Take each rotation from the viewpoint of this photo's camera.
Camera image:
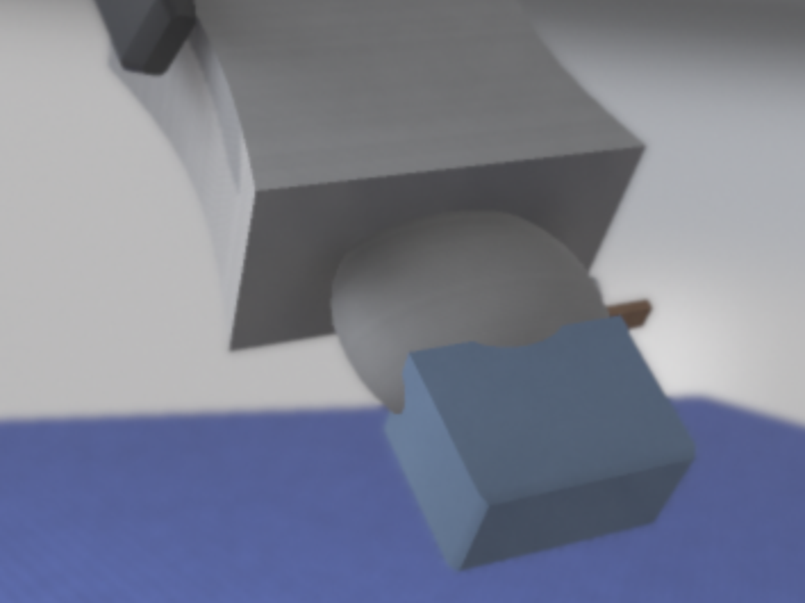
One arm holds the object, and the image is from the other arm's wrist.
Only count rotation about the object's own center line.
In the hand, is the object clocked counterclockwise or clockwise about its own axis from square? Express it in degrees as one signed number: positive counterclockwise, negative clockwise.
19.7
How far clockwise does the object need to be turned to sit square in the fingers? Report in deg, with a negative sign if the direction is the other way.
19.7
